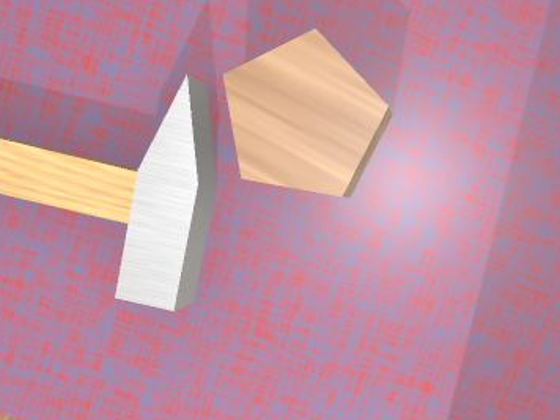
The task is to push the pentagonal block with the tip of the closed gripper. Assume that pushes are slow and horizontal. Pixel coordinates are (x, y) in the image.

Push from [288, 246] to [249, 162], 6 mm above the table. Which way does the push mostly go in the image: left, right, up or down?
up

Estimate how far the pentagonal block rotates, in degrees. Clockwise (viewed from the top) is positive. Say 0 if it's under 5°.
22
